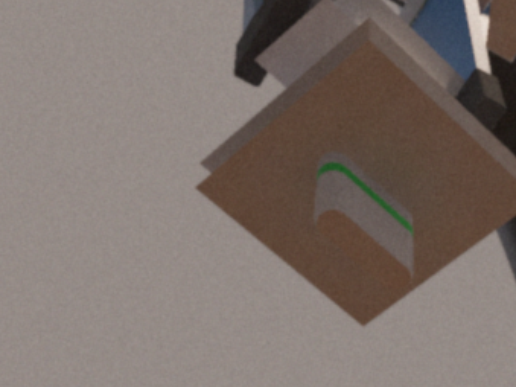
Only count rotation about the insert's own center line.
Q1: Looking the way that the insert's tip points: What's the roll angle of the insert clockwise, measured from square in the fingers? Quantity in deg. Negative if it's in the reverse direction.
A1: -15
